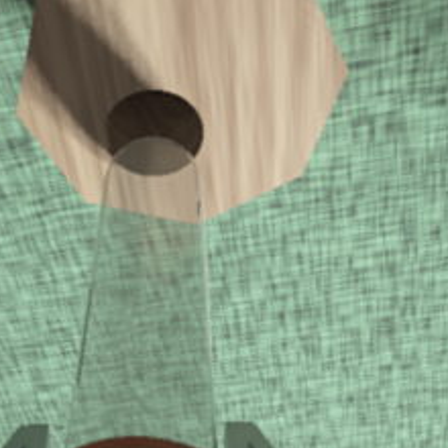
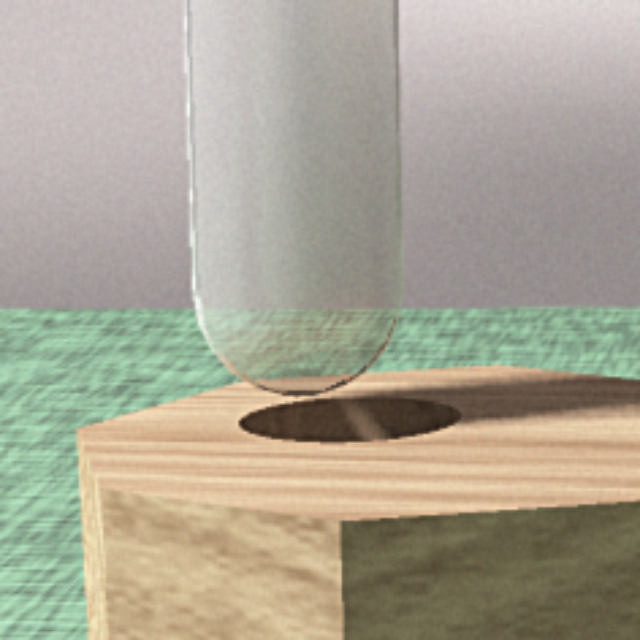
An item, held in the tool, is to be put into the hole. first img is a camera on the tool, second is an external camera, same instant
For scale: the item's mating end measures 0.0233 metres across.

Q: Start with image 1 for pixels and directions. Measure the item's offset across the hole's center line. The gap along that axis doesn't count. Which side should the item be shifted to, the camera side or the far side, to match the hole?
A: The camera side, 5.8 mm.

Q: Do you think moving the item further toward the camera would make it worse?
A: No

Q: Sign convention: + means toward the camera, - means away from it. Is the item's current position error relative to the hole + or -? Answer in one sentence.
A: The error is -.

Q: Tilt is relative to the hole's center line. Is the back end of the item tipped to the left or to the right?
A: left
